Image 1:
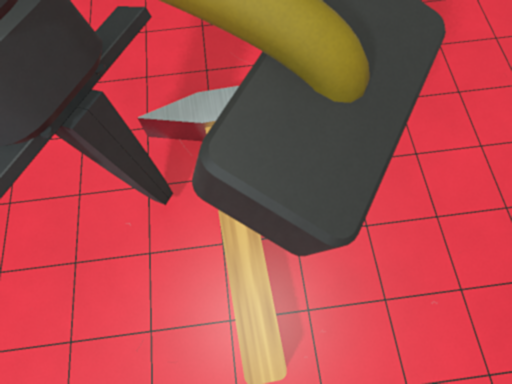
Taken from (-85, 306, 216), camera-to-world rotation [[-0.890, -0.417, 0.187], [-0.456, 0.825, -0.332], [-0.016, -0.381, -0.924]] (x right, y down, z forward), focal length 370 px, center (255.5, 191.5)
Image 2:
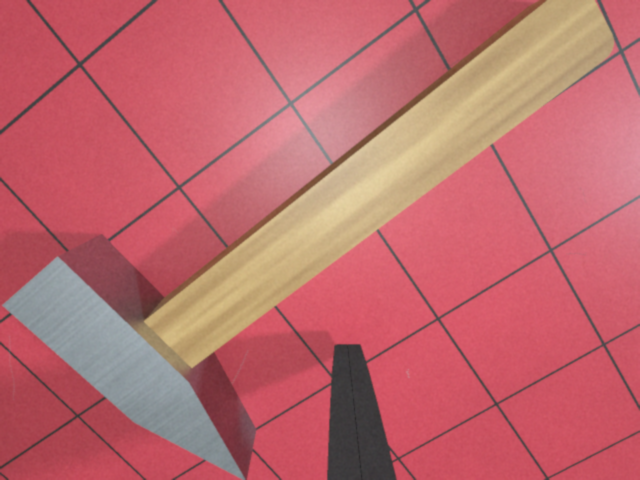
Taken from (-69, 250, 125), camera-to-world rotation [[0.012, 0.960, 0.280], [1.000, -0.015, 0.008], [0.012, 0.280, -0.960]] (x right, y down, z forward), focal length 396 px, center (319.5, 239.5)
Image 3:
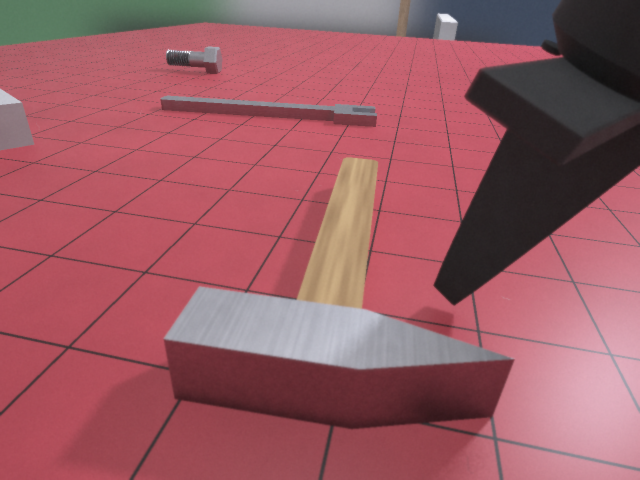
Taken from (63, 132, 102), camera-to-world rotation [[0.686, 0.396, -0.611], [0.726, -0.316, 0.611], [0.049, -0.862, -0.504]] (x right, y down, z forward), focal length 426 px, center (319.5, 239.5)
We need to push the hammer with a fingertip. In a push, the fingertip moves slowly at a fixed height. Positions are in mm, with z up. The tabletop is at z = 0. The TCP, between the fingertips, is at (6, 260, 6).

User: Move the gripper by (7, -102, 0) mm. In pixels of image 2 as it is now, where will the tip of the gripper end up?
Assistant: (50, 375)

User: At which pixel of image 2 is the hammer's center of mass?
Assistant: (161, 334)

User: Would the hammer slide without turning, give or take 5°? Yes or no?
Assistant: No

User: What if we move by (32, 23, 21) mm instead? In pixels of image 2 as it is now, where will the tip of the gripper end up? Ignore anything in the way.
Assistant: (424, 475)

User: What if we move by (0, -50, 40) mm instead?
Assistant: (153, 445)

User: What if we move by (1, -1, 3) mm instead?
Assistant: (343, 360)
